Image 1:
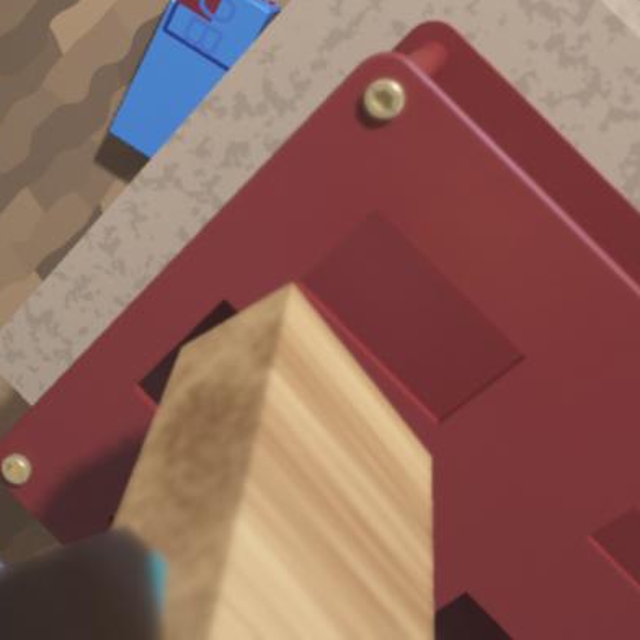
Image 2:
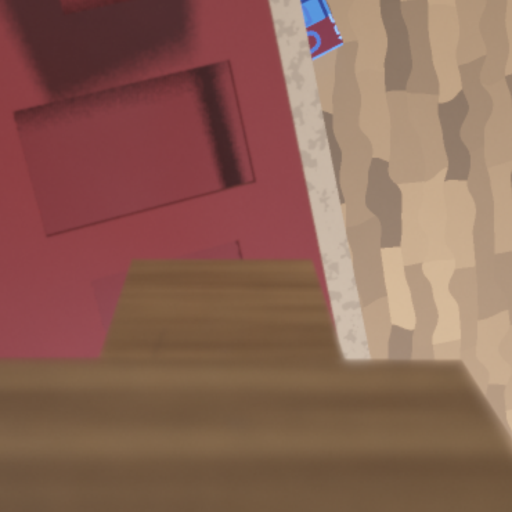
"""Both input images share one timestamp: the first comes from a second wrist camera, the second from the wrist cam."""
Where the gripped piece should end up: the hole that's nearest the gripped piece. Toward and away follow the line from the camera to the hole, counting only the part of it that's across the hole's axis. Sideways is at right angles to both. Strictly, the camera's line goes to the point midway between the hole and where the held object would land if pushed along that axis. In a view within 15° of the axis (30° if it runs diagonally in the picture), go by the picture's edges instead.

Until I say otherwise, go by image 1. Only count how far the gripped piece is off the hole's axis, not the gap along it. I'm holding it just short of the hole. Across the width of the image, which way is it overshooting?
To the left.
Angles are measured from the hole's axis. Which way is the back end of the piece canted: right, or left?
It's canted right.
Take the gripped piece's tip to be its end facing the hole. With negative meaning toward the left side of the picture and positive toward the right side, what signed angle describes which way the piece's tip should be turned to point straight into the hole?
+12°
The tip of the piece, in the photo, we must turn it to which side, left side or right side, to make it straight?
right
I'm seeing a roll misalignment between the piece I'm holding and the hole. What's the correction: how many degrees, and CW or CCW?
12° CCW
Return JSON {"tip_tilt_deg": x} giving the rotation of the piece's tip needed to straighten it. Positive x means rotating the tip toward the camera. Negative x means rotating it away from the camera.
{"tip_tilt_deg": -4}
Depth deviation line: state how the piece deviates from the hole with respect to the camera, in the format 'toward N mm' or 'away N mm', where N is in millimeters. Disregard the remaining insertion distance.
away 3.8 mm
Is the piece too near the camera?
No
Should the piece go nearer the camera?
Yes
